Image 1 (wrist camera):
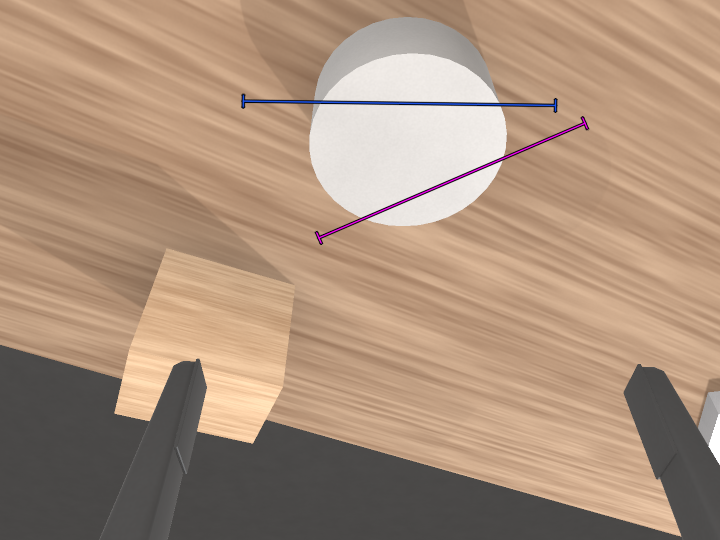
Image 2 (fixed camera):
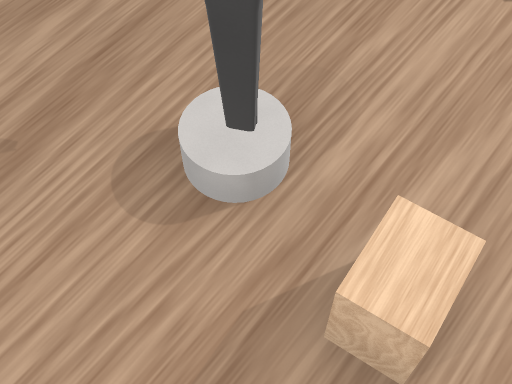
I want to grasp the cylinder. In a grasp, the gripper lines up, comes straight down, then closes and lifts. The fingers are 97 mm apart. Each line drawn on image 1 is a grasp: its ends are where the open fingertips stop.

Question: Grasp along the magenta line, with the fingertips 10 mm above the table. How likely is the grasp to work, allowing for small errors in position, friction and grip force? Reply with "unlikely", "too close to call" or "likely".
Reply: unlikely
